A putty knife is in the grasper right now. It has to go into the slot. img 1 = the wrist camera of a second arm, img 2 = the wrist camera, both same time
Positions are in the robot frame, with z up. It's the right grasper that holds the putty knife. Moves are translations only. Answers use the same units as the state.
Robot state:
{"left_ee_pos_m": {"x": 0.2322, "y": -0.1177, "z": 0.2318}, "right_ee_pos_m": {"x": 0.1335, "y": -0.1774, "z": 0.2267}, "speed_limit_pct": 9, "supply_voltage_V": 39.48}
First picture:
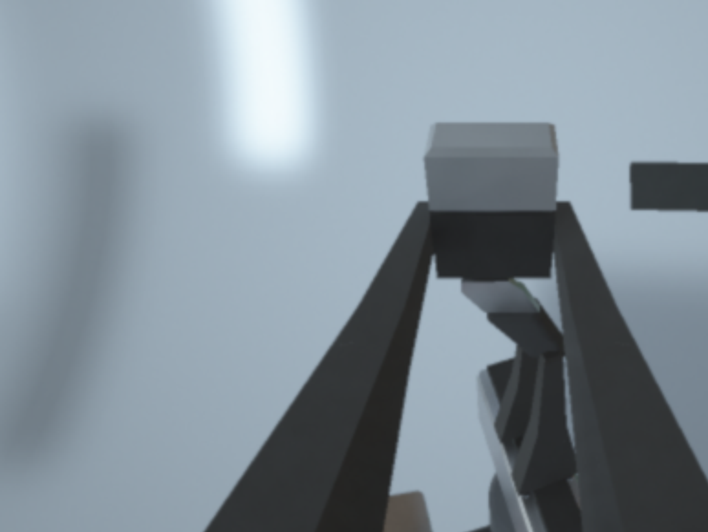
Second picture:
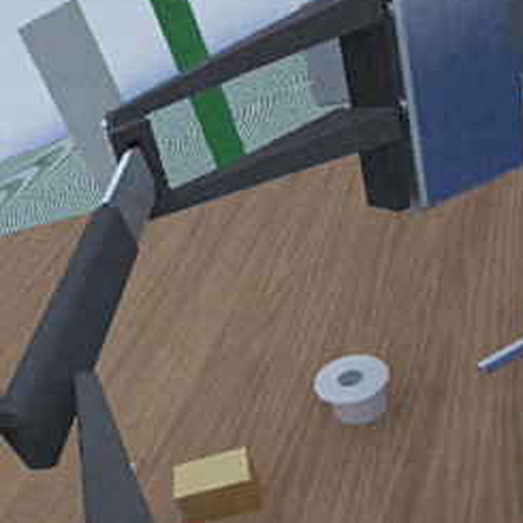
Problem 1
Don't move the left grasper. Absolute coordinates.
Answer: {"x": 0.2322, "y": -0.1177, "z": 0.2318}
